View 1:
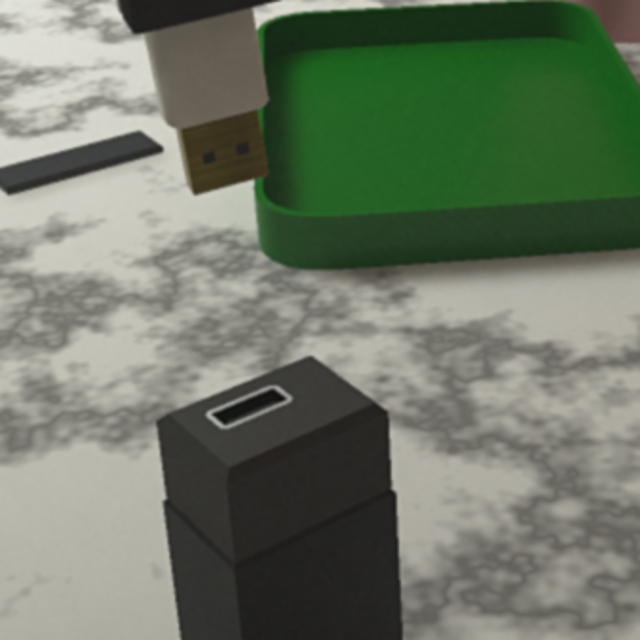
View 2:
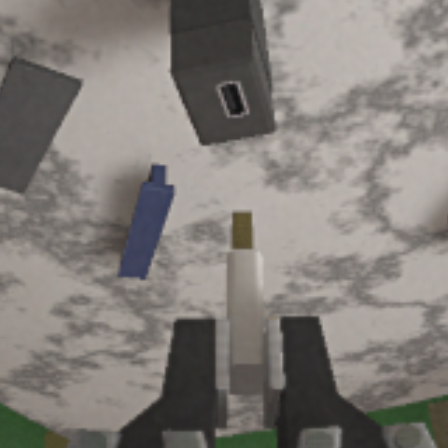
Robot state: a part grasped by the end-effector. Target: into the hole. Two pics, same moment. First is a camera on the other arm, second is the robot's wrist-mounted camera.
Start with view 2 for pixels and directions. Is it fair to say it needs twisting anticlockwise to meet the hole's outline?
Yes
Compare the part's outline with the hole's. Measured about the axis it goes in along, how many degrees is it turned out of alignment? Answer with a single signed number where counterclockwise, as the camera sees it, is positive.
-15 degrees
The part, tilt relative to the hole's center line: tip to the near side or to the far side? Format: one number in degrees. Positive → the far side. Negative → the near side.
5
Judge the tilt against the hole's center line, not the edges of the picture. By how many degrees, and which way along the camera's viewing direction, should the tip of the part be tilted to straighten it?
5° toward the camera
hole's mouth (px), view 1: (249, 406)
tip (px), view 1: (228, 180)
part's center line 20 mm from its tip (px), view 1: (205, 61)
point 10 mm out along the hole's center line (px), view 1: (244, 355)
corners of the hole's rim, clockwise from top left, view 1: (210, 414), (273, 387), (288, 399), (224, 426)
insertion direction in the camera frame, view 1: [0.02, 0.90, 0.44]
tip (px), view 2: (241, 226)
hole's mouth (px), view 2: (233, 99)
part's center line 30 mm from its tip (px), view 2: (245, 338)
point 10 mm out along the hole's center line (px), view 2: (234, 126)
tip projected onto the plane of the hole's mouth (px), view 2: (233, 99)
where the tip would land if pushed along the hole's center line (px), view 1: (249, 406)
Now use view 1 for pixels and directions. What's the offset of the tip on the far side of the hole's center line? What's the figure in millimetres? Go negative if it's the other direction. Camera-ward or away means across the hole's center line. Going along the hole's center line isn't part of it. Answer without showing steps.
0
